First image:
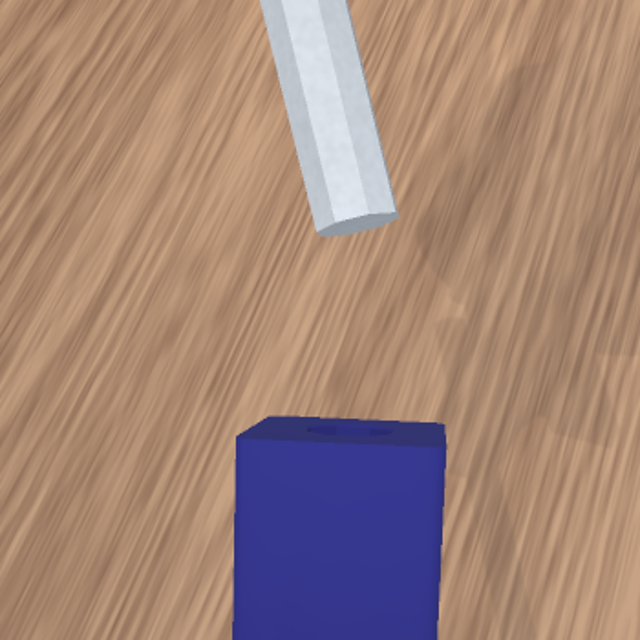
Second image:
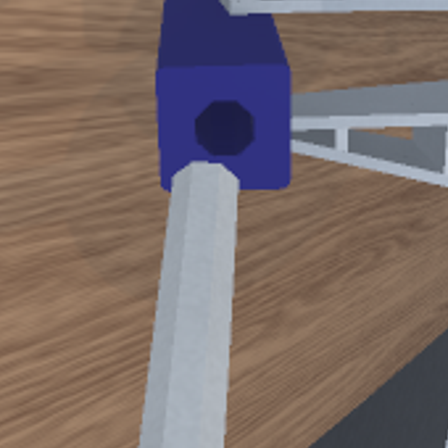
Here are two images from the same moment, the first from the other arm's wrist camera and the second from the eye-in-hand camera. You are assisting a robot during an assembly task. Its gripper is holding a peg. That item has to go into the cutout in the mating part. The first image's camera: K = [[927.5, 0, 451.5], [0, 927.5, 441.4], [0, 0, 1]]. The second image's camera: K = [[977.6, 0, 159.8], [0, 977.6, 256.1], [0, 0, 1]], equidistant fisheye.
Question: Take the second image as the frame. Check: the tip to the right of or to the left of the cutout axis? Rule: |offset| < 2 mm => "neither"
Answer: Left
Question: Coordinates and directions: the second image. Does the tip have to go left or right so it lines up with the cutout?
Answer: Right
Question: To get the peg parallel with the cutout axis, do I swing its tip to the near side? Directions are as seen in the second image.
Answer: No
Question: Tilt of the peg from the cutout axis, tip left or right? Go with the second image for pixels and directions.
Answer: Right
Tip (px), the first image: (358, 224)
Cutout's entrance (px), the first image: (349, 429)
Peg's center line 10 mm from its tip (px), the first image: (330, 107)
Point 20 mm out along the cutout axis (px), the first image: (358, 186)
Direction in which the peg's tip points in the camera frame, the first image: [0.23, 0.97, 0.06]
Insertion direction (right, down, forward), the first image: [-0.05, 0.99, 0.14]
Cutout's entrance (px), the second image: (224, 129)
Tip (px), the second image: (205, 187)
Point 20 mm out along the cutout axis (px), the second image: (230, 197)
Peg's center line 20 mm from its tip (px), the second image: (192, 330)
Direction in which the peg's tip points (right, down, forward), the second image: [0.09, -0.69, 0.71]
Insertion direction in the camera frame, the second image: [0.03, -0.47, 0.88]
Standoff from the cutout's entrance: 17 mm
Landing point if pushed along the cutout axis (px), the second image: (203, 130)
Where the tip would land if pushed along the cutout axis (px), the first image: (351, 426)
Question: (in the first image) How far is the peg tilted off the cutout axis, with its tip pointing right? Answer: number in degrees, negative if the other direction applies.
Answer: 16
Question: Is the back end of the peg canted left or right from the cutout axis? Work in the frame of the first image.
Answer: Left
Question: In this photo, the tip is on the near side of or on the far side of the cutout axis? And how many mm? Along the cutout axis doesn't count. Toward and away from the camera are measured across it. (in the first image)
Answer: Far side, 3 mm
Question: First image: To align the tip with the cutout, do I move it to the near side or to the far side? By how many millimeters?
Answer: Near side, 3 mm
